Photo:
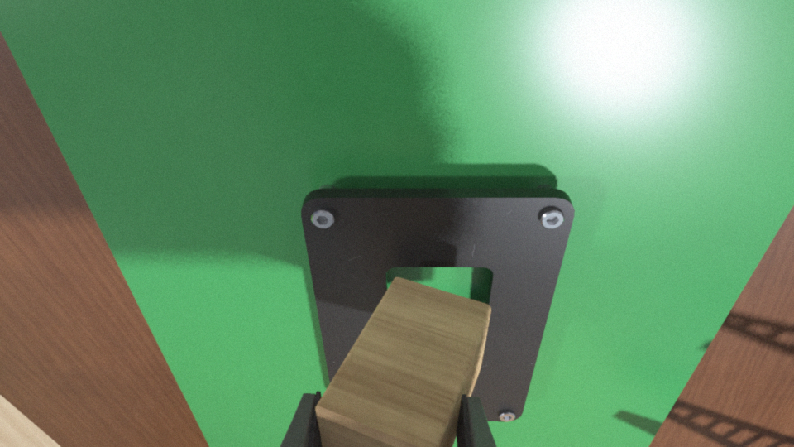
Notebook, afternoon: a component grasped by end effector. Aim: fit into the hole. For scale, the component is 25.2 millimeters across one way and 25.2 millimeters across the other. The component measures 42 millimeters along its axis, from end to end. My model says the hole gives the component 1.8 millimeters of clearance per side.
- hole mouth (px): (438, 303)
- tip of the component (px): (440, 321)
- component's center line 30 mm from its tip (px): (394, 418)
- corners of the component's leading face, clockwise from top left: (400, 277), (487, 304), (477, 363), (399, 336)
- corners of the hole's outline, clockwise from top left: (385, 267), (494, 267), (484, 335), (388, 335)
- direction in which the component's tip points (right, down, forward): [0.39, -0.56, 0.73]
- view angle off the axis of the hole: 48.8°
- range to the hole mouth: 14.9 cm
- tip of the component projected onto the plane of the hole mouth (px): (438, 291)
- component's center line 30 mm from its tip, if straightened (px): (446, 430)

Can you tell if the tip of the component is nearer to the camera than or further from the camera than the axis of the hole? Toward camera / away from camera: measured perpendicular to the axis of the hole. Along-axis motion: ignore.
nearer

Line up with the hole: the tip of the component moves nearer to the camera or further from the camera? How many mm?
further, 4.8 mm

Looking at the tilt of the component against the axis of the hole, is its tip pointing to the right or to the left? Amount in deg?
right, 21.6°

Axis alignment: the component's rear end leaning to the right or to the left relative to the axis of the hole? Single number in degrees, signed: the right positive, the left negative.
-21.6

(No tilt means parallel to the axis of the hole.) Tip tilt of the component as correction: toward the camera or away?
As correction, the tip should be tilted 4.1° toward the camera.

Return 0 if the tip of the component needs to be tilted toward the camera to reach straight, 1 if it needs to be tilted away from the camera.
0

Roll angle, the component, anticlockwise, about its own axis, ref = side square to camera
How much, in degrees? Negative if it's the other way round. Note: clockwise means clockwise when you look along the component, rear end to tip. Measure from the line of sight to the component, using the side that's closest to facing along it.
+13.1
